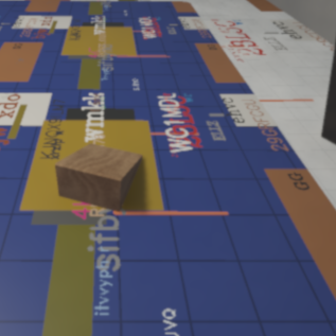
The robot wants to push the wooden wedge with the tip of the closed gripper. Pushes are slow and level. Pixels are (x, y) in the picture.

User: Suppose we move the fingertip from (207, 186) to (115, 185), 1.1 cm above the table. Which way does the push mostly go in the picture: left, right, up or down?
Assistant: left

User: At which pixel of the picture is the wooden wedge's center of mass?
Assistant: (99, 172)

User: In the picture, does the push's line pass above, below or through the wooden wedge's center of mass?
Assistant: Below it

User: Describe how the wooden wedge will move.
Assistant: It slides, and turns clockwise by about 25° (seen from above).
